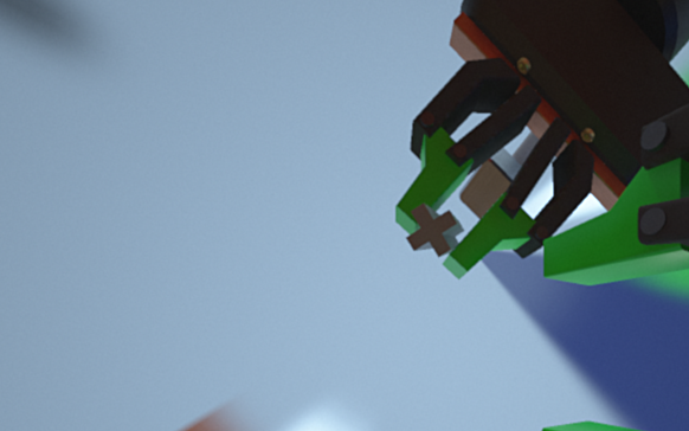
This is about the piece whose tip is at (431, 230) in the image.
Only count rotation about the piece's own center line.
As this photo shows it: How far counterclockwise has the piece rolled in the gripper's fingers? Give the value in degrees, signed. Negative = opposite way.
-16.7
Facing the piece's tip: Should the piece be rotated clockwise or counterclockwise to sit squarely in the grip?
Counterclockwise
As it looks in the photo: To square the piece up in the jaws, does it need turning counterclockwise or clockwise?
Counterclockwise
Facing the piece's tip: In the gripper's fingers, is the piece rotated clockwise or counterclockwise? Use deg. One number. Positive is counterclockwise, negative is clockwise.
-16.7
